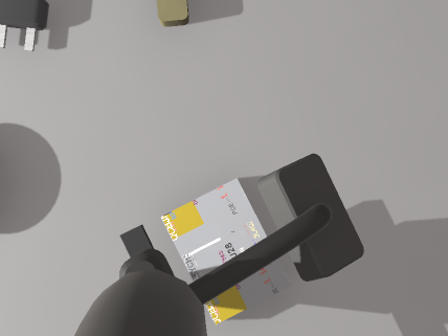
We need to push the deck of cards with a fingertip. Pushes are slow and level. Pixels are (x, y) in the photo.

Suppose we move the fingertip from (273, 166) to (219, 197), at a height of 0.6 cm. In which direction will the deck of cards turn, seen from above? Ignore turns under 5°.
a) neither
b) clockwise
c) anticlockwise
c

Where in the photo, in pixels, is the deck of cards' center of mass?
(226, 250)

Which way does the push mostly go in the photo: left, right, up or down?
left
